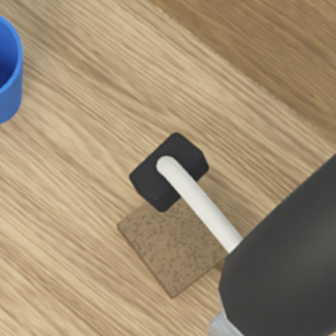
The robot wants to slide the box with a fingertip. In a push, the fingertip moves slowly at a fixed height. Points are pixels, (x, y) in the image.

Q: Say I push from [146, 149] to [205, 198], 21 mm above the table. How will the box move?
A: It slides, and turns clockwise by about 25° (seen from above).
